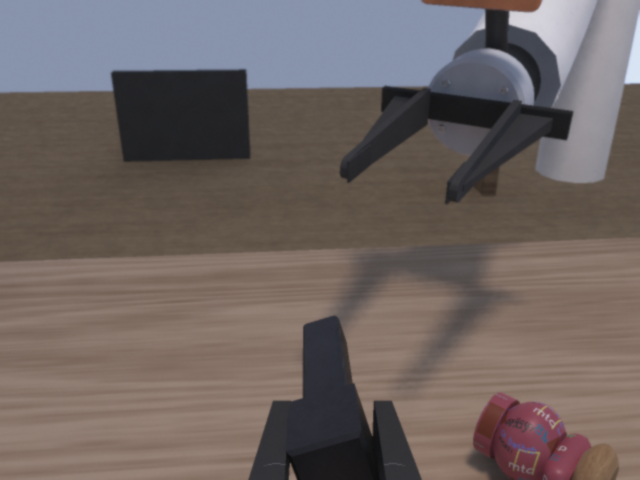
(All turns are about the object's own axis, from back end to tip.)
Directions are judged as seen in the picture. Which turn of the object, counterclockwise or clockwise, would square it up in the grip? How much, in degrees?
clockwise, 17.4°
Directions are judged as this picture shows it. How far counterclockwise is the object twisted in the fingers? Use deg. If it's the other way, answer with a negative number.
17.4
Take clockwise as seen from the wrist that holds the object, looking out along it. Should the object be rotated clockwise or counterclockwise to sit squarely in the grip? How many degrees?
clockwise, 17.4°
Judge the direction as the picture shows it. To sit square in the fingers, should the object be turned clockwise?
yes
